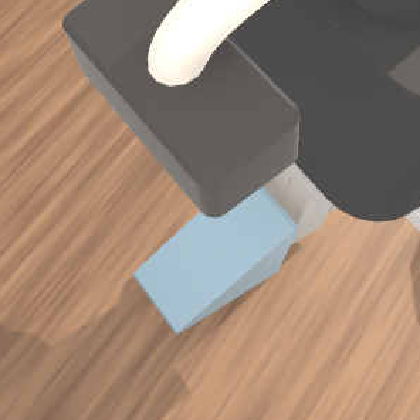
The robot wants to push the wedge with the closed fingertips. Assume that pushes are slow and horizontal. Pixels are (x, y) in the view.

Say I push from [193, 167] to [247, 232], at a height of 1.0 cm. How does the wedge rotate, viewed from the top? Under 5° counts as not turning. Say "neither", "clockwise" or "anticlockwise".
clockwise
